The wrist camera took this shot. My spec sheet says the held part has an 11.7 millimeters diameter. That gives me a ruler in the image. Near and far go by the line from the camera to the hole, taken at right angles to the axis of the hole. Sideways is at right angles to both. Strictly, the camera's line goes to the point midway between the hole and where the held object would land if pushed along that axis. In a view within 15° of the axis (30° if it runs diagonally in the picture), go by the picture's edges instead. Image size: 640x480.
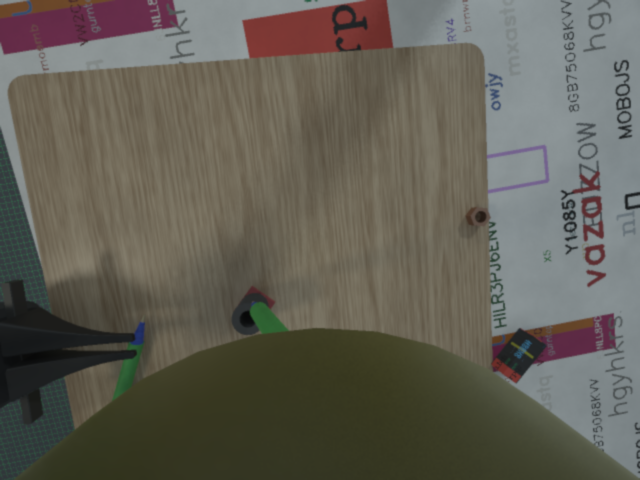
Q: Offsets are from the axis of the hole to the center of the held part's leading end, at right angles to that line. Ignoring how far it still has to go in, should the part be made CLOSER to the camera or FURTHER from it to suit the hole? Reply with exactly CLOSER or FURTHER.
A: FURTHER

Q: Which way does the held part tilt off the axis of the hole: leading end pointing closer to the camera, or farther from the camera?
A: farther

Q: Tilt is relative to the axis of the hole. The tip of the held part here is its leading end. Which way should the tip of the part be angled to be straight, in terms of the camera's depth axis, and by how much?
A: Toward the camera, 8.7°

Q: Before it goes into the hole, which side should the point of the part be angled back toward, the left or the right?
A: It should be angled back toward the right.

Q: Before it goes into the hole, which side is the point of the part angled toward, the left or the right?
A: It's angled toward the left.
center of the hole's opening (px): [248, 319]
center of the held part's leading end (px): [252, 302]
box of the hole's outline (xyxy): [239, 310, 256, 327]
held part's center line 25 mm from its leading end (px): [258, 310]
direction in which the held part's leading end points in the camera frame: [-0.39, -0.01, 0.92]
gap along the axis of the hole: 0 mm
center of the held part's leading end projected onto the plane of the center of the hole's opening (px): [252, 302]
